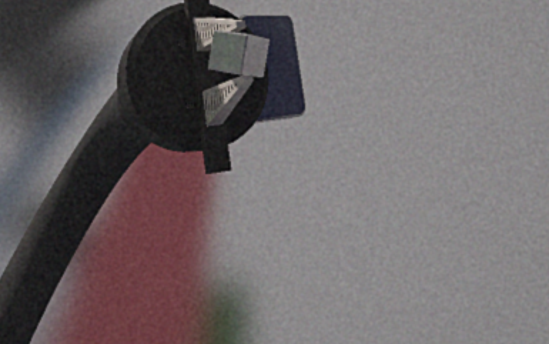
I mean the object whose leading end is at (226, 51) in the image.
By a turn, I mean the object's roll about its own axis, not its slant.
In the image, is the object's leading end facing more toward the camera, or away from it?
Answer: Toward

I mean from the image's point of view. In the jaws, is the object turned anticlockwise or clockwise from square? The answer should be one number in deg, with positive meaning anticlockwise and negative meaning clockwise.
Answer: -19
